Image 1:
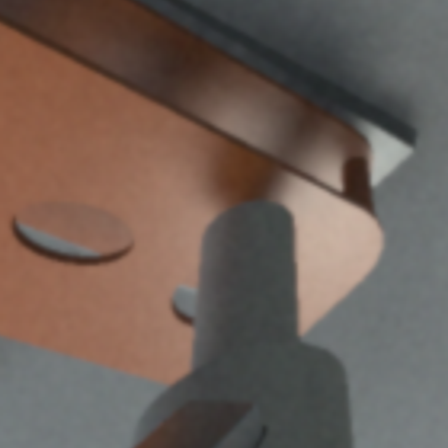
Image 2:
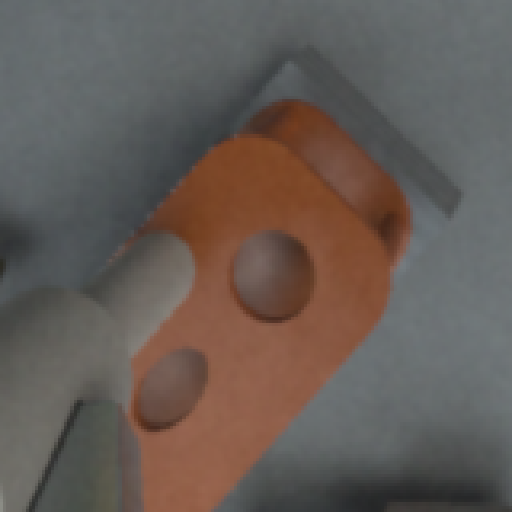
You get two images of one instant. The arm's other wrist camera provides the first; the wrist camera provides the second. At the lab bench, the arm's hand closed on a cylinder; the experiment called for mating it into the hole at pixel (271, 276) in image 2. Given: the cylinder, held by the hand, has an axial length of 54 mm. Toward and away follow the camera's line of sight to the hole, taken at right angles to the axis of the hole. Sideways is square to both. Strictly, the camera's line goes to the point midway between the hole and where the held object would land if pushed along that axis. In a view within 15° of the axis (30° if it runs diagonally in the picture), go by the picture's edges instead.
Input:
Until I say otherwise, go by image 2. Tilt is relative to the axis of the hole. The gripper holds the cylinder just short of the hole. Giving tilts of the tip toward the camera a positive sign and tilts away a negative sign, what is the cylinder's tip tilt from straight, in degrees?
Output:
-2°
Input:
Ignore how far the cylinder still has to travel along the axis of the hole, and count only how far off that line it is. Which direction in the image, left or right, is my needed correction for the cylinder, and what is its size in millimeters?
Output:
Right, 14.8 mm
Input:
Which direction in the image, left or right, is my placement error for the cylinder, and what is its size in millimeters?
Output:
Left, 14.8 mm
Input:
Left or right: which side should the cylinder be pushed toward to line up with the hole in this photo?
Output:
right
